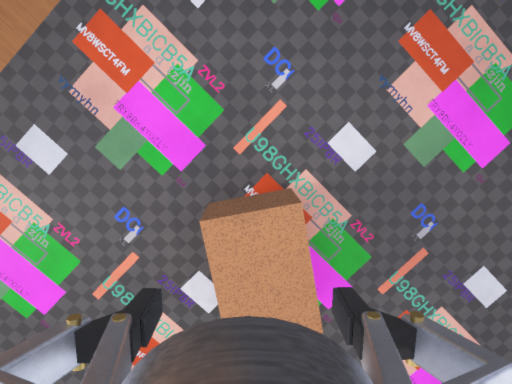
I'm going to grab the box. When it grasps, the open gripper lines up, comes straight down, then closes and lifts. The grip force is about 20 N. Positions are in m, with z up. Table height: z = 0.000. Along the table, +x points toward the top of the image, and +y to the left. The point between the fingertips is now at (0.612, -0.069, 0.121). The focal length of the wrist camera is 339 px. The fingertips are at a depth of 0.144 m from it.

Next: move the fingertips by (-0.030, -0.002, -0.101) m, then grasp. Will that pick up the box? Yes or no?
No

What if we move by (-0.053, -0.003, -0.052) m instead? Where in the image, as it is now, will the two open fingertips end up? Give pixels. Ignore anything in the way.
(194, 338) and (312, 337)

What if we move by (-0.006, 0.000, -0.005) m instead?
(166, 306) and (328, 305)

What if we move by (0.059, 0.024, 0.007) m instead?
(85, 163) and (279, 164)
